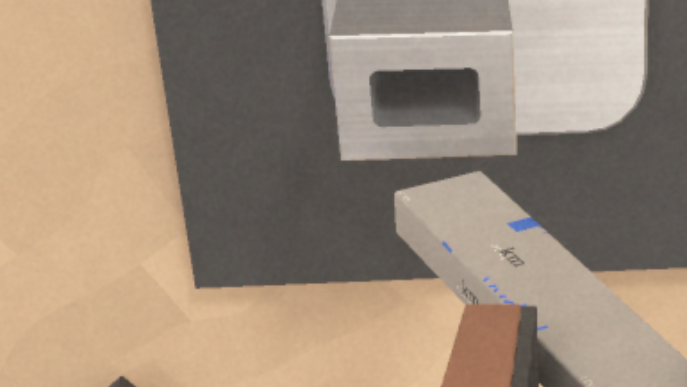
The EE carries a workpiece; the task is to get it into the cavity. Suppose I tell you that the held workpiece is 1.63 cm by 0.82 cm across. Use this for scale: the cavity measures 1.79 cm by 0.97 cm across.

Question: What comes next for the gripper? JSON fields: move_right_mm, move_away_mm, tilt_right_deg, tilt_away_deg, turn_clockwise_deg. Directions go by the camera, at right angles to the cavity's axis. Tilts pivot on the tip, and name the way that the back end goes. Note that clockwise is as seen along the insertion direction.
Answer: {"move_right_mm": -2.3, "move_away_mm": -16.7, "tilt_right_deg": -26, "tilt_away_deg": -5, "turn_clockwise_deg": 0}
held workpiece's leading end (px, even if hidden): [438, 201]
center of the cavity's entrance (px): [425, 97]
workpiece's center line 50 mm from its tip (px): [589, 349]
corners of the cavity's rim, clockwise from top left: [368, 71], [478, 67], [481, 123], [373, 127]
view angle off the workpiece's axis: 38°
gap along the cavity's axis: 4 mm
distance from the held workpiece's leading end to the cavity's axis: 17 mm
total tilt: 27°
